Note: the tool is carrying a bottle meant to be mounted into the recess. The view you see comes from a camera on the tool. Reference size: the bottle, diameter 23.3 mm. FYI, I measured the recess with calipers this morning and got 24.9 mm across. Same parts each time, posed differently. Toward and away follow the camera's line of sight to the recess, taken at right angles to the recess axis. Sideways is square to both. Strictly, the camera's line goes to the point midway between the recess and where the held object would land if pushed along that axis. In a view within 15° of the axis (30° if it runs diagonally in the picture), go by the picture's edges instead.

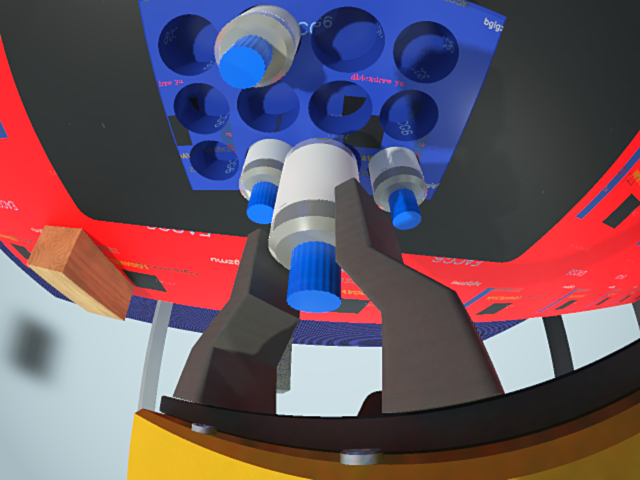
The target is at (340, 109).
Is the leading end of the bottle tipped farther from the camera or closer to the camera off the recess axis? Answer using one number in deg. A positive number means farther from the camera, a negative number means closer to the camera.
+3

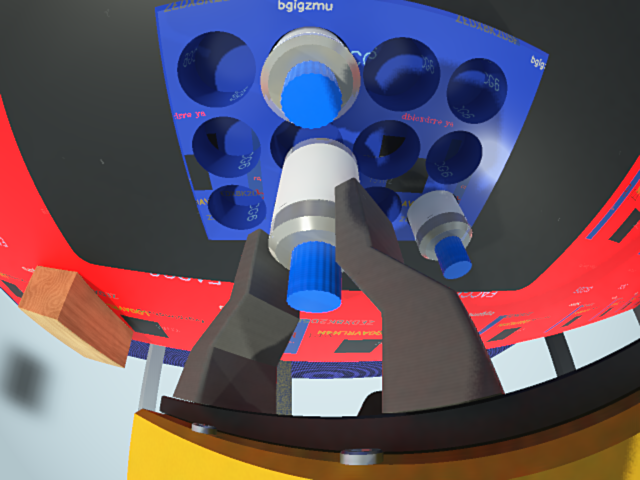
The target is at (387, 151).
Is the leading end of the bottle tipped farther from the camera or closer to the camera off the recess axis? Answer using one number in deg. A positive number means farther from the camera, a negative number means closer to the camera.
-2

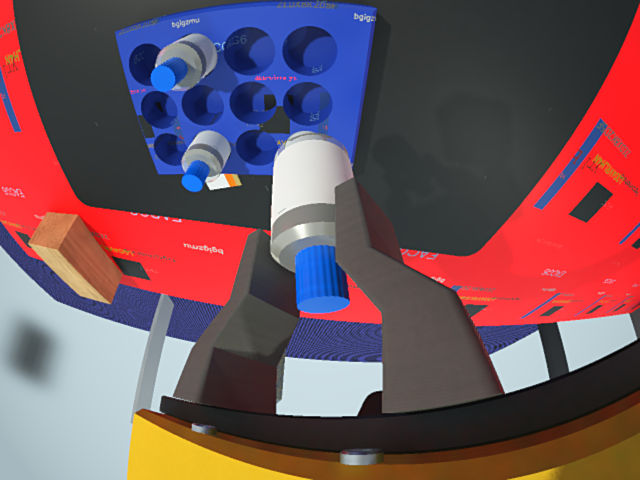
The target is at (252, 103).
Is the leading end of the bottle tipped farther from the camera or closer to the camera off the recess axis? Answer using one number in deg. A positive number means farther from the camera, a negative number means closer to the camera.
-3

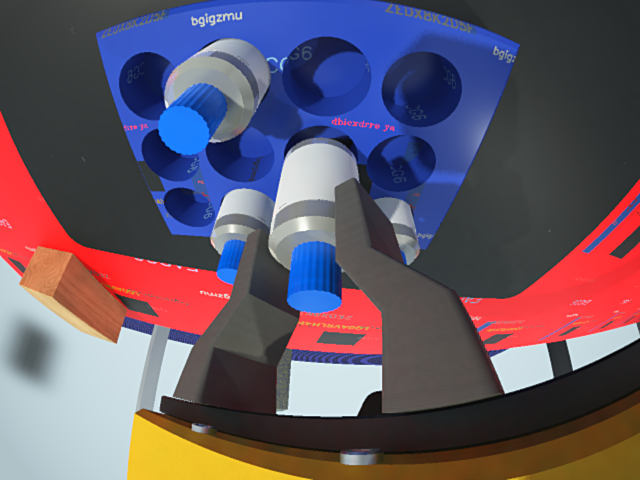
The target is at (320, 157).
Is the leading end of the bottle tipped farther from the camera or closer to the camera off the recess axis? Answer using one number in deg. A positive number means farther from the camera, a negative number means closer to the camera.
0

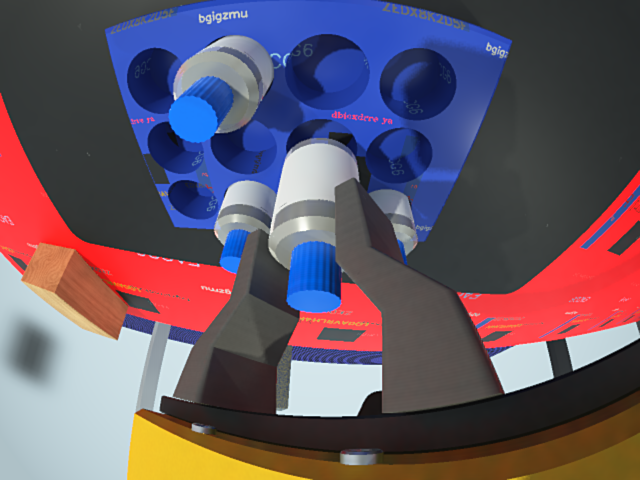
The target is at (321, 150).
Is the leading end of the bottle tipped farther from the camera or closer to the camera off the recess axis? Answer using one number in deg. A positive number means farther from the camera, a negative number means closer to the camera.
0

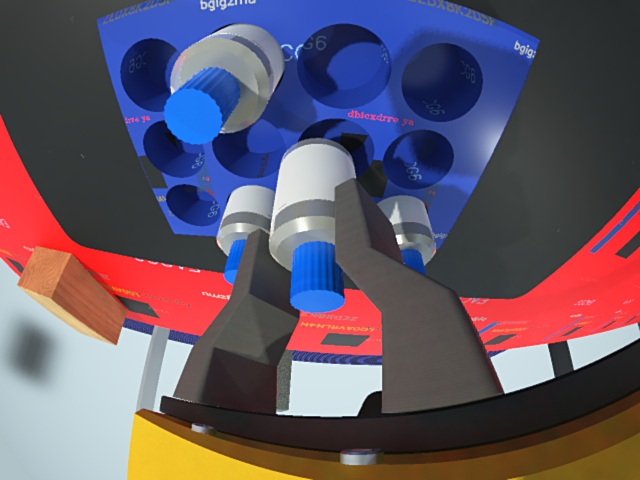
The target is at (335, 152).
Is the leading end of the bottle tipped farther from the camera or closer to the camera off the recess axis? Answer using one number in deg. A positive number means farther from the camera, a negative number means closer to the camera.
0

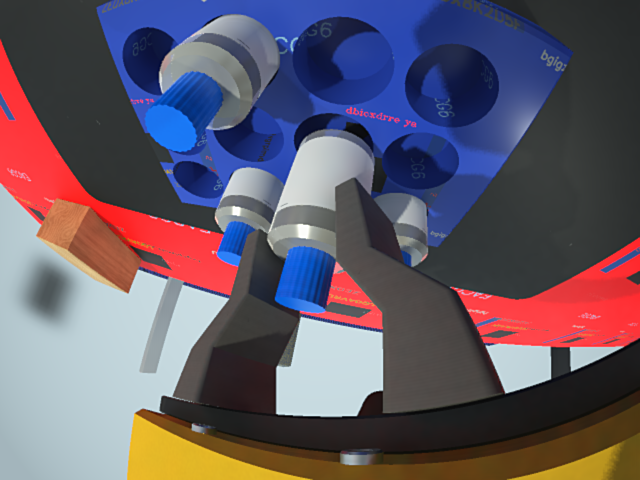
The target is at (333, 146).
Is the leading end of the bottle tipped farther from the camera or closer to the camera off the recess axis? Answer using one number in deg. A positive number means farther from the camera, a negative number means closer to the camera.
-2

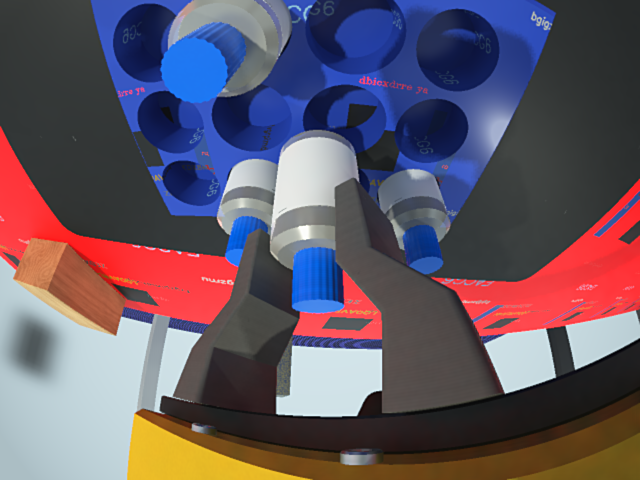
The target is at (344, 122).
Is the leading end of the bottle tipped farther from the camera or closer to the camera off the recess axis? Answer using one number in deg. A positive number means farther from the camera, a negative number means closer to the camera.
-5
